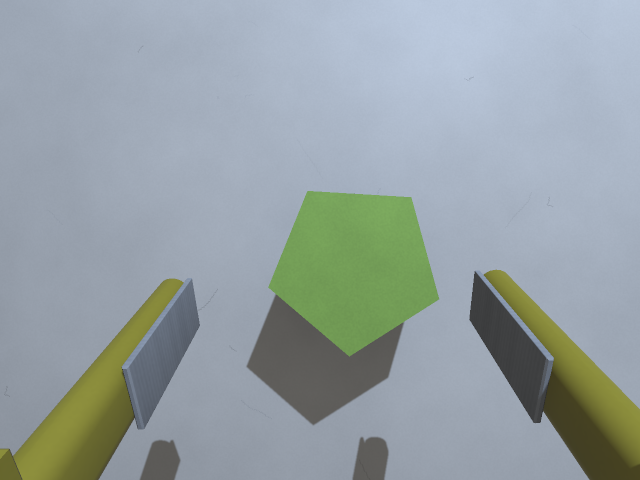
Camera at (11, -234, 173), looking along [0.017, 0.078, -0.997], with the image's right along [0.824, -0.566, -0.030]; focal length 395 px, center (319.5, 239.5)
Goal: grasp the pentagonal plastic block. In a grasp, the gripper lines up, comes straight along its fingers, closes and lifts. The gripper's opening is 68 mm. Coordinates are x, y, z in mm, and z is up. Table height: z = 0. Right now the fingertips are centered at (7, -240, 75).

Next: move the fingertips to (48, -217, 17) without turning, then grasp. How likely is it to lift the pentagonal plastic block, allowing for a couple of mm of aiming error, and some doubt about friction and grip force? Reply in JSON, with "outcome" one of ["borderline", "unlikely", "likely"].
{"outcome": "borderline"}
